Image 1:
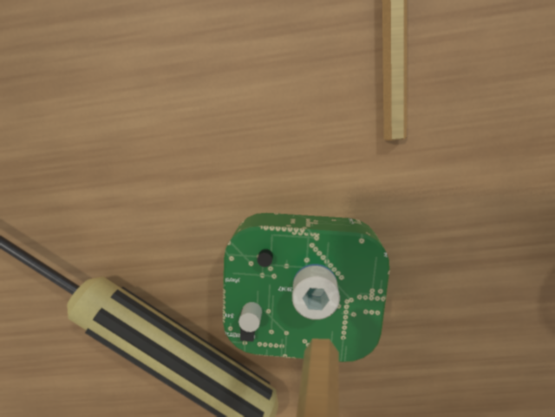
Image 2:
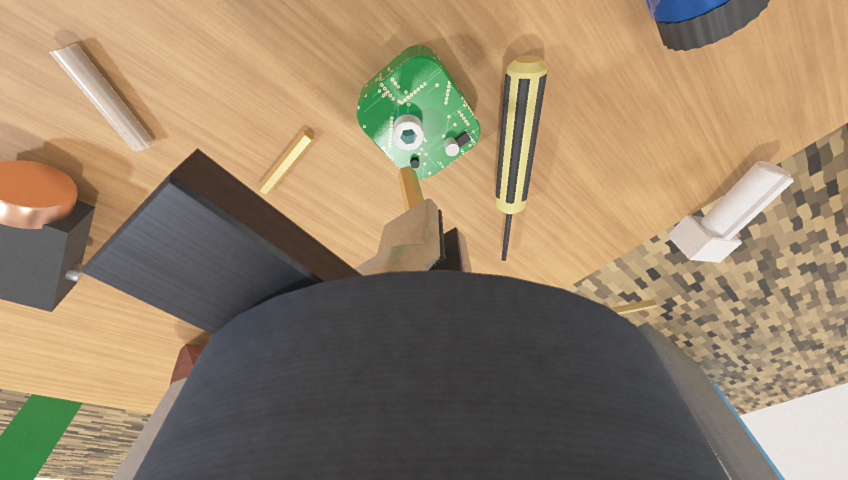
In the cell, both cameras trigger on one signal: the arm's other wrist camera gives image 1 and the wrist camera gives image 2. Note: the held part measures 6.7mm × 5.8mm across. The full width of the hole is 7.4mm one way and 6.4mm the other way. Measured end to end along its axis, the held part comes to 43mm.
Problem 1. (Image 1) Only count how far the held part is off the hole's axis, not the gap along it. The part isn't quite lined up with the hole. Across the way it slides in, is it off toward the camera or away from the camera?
toward
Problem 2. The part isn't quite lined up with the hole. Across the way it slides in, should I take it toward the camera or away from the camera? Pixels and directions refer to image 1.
away
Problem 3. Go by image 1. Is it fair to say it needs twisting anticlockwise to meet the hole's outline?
No
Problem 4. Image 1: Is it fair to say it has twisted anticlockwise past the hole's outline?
Yes
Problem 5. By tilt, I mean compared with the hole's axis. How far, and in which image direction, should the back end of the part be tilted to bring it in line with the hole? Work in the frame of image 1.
5° to the right
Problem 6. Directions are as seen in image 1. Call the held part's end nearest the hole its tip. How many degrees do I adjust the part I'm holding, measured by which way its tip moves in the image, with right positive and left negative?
-5°
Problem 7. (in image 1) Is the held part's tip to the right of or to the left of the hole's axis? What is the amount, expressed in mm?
0 mm
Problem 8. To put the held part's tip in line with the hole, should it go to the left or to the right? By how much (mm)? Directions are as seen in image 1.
0 mm
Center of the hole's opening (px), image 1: (315, 299)
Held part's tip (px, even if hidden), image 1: (321, 350)
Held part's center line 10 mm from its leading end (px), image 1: (319, 388)
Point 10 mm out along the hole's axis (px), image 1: (317, 319)
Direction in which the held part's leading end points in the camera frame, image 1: [0.15, -0.29, 0.94]
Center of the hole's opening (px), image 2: (408, 136)
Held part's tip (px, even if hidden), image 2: (406, 172)
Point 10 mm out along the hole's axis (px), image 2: (409, 148)
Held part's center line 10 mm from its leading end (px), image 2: (410, 189)
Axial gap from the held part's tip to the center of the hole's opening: 26 mm
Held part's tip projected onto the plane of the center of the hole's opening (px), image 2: (404, 140)
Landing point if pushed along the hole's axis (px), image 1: (317, 290)
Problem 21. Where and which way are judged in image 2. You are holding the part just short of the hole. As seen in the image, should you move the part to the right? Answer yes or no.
Yes
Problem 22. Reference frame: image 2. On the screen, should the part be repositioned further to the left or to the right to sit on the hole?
It should be repositioned further to the right.
